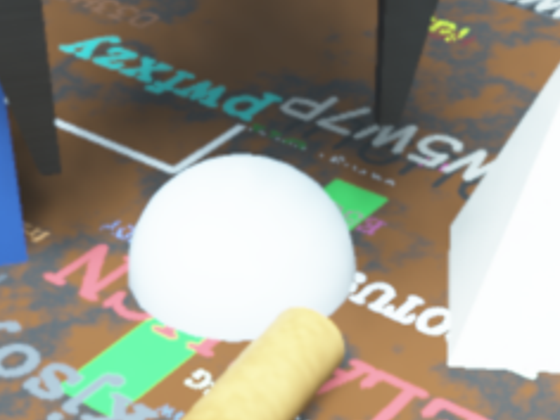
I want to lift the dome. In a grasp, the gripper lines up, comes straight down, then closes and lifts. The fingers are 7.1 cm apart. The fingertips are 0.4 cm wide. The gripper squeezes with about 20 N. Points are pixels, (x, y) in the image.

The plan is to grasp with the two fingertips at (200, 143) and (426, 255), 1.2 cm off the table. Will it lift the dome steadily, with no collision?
No.
